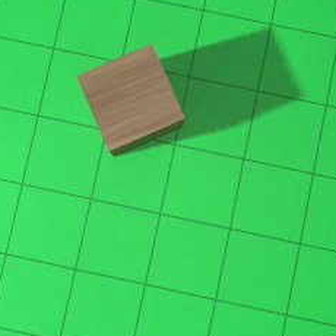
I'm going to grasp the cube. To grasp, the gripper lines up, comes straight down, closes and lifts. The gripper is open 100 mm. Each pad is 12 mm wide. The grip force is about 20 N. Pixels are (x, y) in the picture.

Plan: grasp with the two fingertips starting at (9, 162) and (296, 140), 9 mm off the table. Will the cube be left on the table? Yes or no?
Yes
